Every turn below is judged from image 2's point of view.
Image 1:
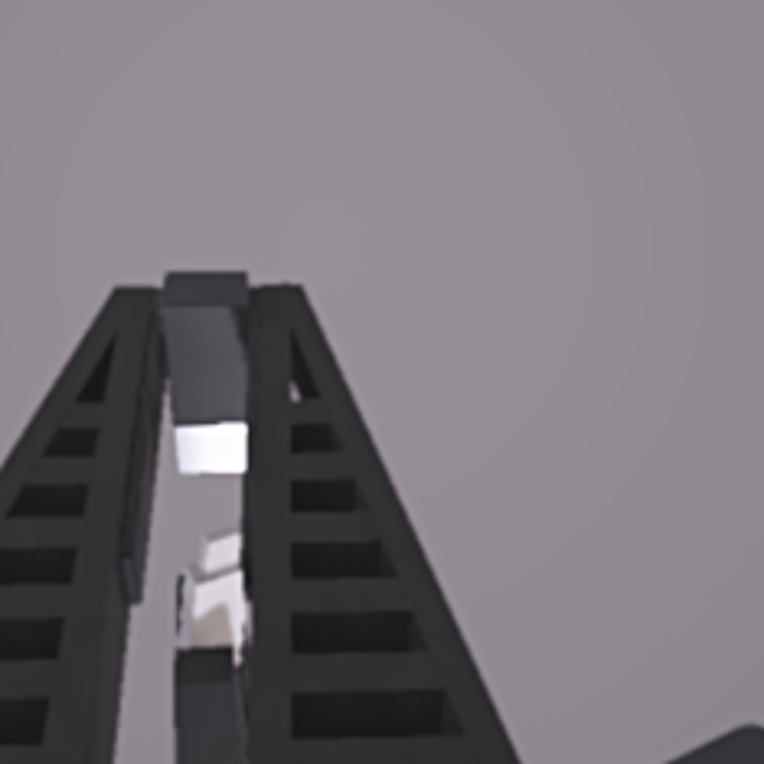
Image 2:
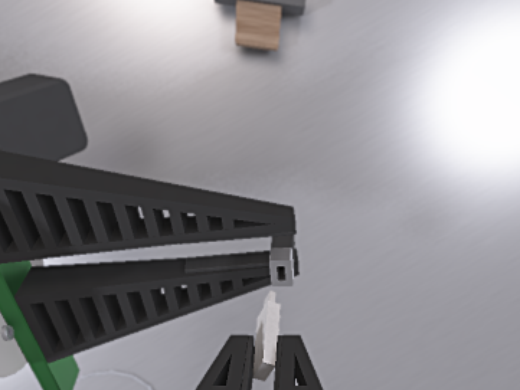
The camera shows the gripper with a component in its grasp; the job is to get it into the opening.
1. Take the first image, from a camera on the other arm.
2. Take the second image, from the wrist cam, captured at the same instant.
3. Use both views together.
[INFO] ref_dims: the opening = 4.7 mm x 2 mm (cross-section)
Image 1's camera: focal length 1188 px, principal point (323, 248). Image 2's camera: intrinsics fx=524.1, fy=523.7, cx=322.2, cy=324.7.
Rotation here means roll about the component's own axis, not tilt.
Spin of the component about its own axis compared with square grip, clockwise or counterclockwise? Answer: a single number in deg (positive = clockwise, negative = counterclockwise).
25.5
